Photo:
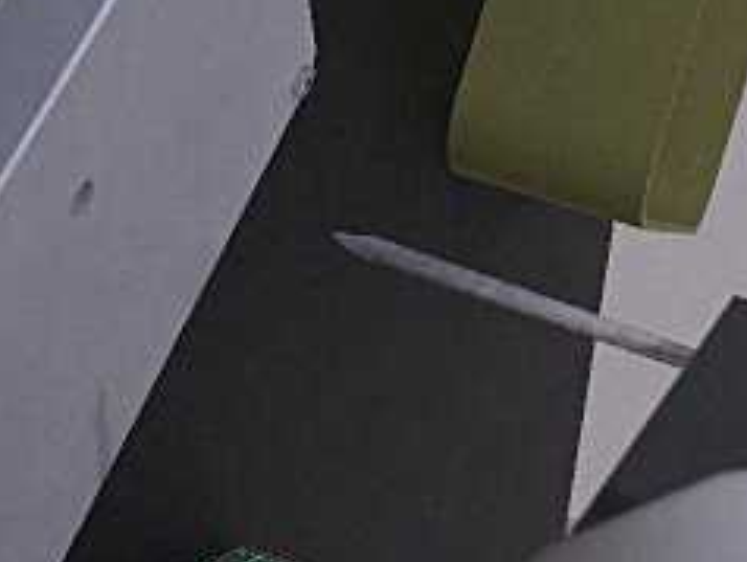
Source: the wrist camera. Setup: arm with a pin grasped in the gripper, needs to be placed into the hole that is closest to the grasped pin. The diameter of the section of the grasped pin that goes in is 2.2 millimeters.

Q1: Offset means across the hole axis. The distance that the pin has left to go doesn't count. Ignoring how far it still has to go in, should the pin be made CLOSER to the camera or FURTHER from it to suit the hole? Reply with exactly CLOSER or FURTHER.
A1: FURTHER
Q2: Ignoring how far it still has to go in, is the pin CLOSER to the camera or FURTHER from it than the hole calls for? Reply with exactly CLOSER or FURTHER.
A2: CLOSER
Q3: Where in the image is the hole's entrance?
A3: (82, 200)
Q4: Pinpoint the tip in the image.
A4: (333, 235)
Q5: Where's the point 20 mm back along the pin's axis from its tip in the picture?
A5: (545, 309)
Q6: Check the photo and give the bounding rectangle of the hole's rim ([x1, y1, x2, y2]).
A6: [70, 180, 93, 219]
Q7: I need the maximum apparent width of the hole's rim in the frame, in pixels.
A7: 42
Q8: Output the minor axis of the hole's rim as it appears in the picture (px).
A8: 15
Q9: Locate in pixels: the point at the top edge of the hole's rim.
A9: (90, 180)
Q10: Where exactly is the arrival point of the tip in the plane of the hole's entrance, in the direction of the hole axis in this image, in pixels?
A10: (81, 146)
